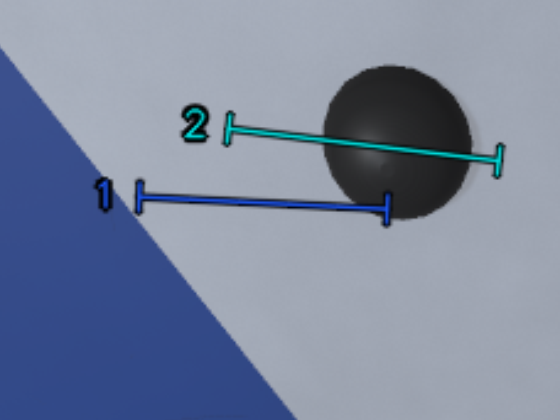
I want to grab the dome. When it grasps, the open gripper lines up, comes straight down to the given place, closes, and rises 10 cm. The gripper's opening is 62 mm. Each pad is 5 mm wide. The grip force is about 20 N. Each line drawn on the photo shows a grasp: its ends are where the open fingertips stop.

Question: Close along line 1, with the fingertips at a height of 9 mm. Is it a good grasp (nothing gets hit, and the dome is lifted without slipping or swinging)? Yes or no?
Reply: No
